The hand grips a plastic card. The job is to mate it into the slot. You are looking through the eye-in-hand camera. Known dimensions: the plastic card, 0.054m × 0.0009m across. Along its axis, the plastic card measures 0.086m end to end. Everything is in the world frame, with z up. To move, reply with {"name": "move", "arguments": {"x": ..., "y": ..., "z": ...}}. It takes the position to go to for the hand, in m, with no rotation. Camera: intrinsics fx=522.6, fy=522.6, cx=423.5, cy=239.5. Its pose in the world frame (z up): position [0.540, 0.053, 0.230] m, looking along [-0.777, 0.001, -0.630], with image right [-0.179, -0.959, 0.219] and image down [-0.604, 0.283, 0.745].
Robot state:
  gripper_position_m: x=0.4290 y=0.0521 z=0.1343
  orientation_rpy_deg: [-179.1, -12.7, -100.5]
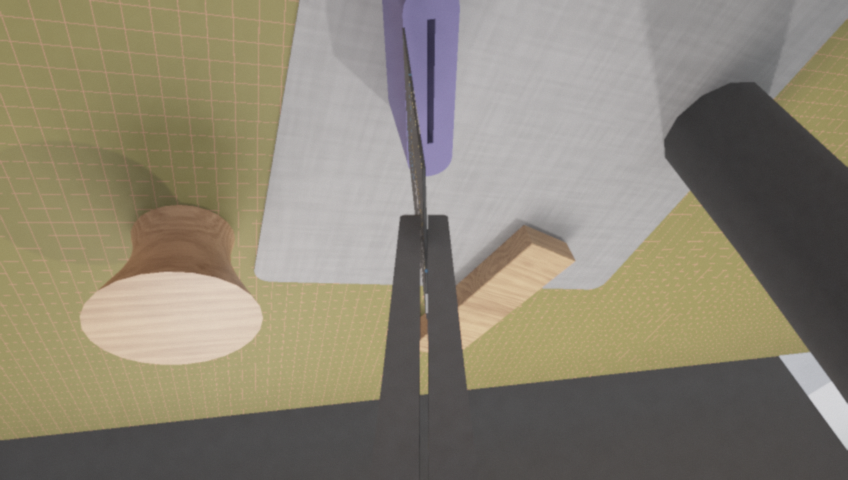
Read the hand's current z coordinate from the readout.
0.1343
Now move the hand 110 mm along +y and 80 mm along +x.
{"name": "move", "arguments": {"x": 0.5090, "y": 0.1621, "z": 0.1343}}
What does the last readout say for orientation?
[-179.1, -12.7, -100.5]
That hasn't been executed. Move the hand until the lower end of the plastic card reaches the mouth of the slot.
{"name": "move", "arguments": {"x": 0.4257, "y": 0.0415, "z": 0.1274}}
